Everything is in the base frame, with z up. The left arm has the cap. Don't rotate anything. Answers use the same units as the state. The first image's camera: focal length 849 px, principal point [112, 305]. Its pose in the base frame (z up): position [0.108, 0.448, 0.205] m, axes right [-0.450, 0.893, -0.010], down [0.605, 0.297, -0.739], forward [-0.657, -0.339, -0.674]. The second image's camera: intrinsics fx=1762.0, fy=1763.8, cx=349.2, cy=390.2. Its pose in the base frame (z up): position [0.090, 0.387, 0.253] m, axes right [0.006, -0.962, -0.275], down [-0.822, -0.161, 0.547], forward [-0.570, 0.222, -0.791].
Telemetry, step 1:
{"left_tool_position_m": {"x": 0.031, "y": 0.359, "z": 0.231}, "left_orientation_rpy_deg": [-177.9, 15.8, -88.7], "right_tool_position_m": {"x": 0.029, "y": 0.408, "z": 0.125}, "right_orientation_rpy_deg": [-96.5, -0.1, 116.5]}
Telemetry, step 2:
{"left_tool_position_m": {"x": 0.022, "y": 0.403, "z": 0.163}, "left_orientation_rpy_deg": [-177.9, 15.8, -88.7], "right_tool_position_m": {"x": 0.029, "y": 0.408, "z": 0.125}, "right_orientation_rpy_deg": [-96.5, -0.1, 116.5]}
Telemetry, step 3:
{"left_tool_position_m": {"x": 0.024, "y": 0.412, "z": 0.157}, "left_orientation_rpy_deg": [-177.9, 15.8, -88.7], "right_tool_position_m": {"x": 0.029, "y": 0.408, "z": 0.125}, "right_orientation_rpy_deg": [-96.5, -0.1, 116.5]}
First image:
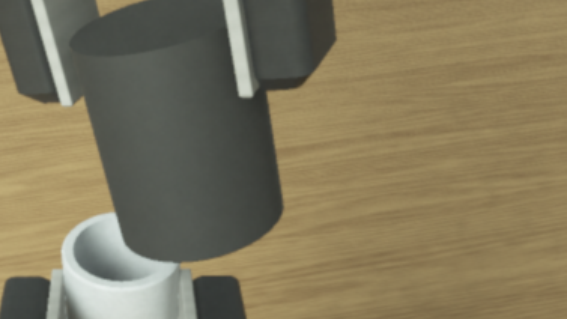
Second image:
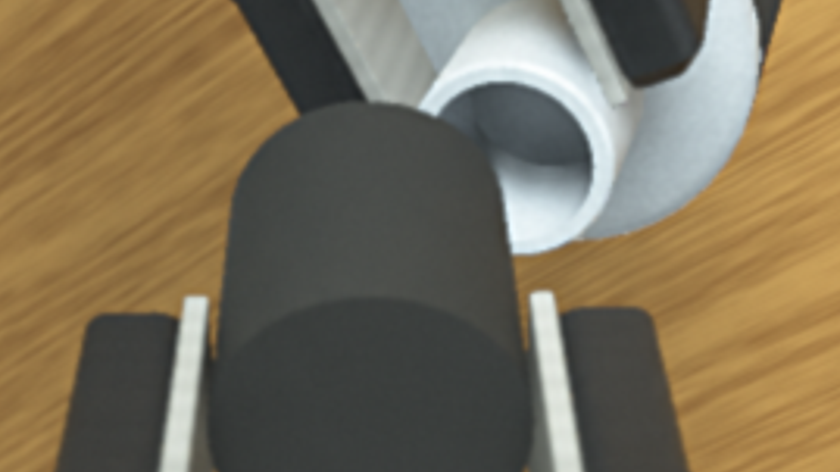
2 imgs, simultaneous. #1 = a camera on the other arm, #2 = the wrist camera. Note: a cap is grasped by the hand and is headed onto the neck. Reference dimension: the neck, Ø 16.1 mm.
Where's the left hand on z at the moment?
0.157

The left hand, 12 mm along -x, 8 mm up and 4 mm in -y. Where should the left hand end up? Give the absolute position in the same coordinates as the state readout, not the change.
{"x": 0.012, "y": 0.408, "z": 0.165}

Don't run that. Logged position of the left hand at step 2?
{"x": 0.022, "y": 0.403, "z": 0.163}
